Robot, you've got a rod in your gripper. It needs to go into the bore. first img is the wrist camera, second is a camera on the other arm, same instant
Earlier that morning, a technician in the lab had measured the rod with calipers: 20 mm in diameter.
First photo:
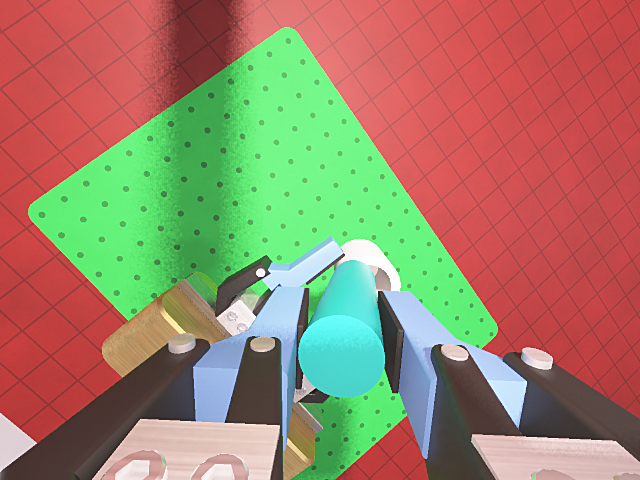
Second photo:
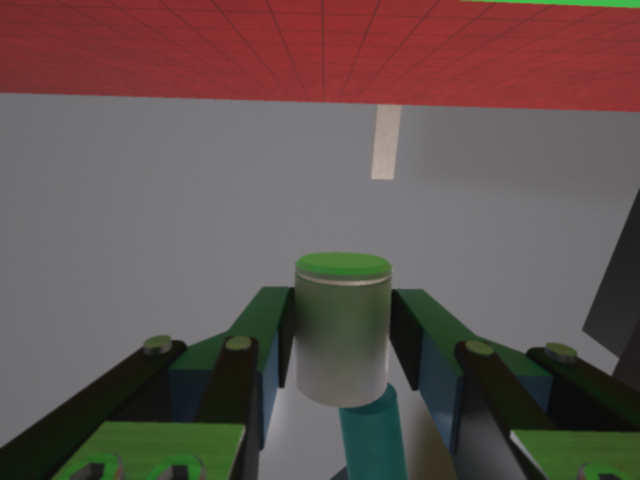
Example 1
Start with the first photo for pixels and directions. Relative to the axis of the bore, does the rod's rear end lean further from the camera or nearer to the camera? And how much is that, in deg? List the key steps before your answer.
Tip at [353, 280]
50 mm back along its center line: [346, 322]
If it were straight, that would be at [369, 338]
The difference has a component of 21.1 px nearer to the camera
At about 3.06 px/mm, that's 21.1 / 3.06 = 6.9 mm
Its rear end leans asin(6.9 / 50) = 8° that way, so its tip points further from the camera
So: 8 degrees nearer

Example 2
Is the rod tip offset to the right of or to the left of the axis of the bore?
Left

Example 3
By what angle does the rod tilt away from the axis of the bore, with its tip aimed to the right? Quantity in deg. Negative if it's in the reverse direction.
6

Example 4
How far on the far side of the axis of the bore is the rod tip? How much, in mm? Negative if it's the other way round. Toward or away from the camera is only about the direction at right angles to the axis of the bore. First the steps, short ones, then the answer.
The first photo: tip at [353, 280], bore at [368, 286]
The second photo: tip at [366, 394], bore at [339, 375]
Let g be the gap along the axis, d the offset away from the first photo's camera, and s the offset to the right in the first photo
s ≈ -5.7 mm
In the first photo it looks -5.1 mm out along the axis: 0.39 g + 0.92 d + 0.05 s = -5.1
In the second photo it looks 5.2 mm out along the axis: 0.85 g + 0.21 d - 0.48 s = 5.2
Solving: g = 4.7 mm, d = -7.2 mm
So: -7.2
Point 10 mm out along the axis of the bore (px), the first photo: [371, 295]
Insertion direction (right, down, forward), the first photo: [0.02, -0.21, 0.98]
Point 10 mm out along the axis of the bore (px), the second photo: [339, 402]
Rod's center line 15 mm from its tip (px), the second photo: [372, 437]
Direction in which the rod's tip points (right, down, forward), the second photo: [-0.15, -0.99, -0.06]
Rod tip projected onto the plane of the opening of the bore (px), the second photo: [366, 381]
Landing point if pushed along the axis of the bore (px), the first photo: [352, 277]

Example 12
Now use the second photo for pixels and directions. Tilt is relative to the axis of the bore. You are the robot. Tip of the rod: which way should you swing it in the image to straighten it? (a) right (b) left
a

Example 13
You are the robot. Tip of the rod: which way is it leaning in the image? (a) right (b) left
b
